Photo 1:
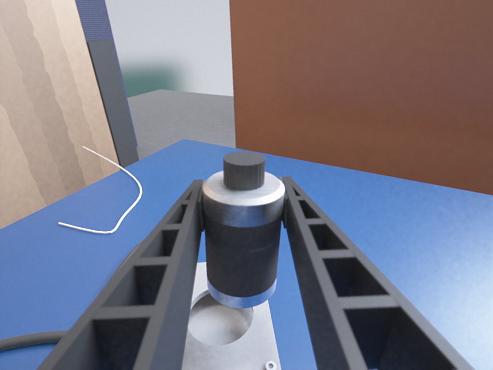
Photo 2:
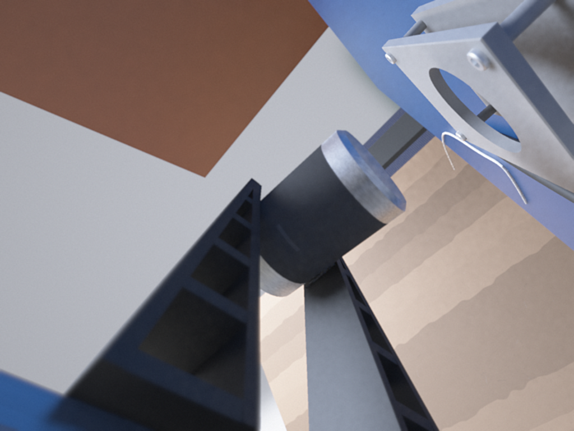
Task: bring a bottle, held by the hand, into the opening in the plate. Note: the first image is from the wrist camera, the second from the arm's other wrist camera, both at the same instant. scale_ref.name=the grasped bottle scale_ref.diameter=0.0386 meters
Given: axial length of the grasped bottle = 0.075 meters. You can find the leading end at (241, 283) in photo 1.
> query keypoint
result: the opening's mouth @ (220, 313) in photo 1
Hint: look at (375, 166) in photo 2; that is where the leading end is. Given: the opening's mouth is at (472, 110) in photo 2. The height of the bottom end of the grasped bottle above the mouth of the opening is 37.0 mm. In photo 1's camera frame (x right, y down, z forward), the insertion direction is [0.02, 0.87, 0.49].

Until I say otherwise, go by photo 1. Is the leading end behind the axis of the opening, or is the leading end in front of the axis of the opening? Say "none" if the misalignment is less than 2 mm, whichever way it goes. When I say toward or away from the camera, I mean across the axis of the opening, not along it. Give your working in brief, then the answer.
Photo 1: leading end at (241, 283), opening at (220, 313)
Photo 2: leading end at (375, 166), opening at (472, 110)
Let g be the gap along the axis, d the offset away from photo 1's camera, and s the offset to the right in photo 1
s ≈ 14.2 mm
In photo 1 it looks 13.4 mm out along the axis: 0.6 g + 0.8 d - 0.05 s = 13.4
In photo 2 it looks 33.0 mm out along the axis: 0.98 g + 0.19 d - 0.09 s = 33.0
Solving: g = 36.9 mm, d = -10.1 mm
=> in front
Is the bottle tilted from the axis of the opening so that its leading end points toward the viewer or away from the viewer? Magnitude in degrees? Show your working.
If it were straight, the bottle would be seen about 42° from end-on
It's seen about 46° from end-on
Its back end leans 46 - 42 = 4° away from the viewer, so its leading end points toward the viewer
=> toward, 4°
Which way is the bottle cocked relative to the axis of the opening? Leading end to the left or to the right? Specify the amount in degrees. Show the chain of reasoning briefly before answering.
Leading end at (241, 283)
50 mm back along its center line: (243, 205)
If it were straight, that would be at (238, 209)
The difference has a component of 5.9 px to the right
At about 2.06 px/mm, that's 5.9 / 2.06 = 2.9 mm
Its back end leans asin(2.9 / 50) = 3° that way, so its leading end points to the left
=> left, 3°
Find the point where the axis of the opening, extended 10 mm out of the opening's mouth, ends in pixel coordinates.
(219, 302)
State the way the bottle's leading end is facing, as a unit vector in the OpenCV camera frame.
[-0.02, 0.91, 0.42]
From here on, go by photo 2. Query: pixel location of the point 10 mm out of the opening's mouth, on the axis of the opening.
(449, 131)
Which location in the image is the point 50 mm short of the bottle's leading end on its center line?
(280, 243)
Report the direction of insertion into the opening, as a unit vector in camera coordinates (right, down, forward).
[0.66, -0.67, -0.33]
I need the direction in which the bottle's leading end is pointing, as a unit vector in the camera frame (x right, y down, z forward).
[0.70, -0.60, -0.38]
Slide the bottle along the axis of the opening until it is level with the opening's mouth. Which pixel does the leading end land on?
(460, 84)
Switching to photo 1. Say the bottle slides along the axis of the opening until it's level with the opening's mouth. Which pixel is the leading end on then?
(243, 324)
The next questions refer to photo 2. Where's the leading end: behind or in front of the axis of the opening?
in front
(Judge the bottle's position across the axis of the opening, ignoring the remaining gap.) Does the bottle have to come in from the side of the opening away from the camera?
No
